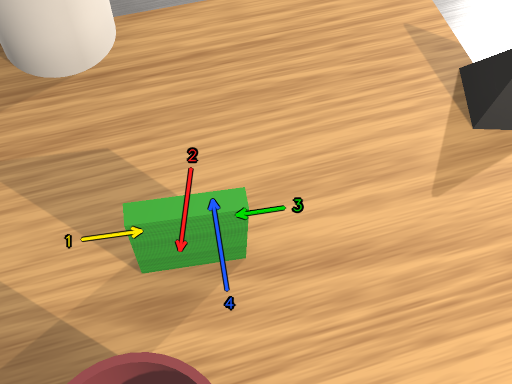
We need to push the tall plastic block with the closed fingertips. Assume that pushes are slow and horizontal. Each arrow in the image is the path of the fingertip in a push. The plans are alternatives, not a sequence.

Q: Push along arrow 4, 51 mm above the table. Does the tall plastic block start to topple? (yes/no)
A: yes

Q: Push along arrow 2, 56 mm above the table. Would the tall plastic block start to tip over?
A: Yes

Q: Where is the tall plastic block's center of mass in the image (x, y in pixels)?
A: [189, 233]
